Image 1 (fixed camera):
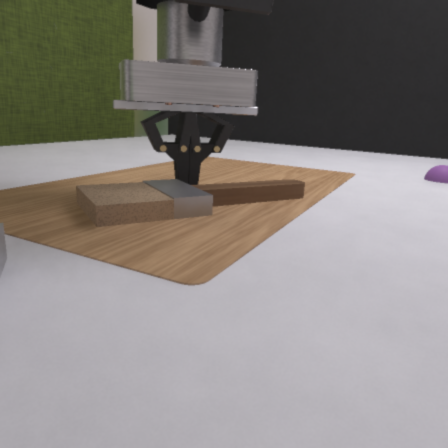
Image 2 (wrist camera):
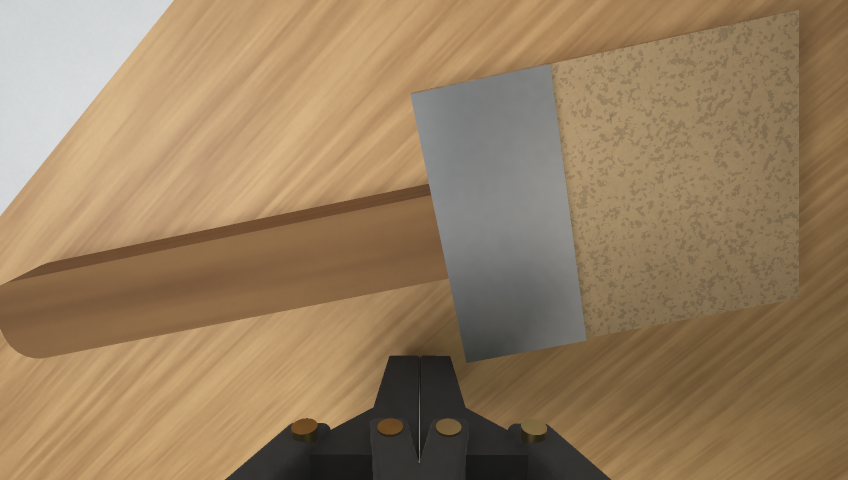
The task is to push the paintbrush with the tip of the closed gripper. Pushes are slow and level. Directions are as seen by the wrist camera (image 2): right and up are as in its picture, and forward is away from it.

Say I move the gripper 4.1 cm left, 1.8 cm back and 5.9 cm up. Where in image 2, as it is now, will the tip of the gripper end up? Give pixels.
(215, 119)

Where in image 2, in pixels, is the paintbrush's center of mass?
(470, 223)

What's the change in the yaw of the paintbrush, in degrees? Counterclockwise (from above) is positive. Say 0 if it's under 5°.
-32
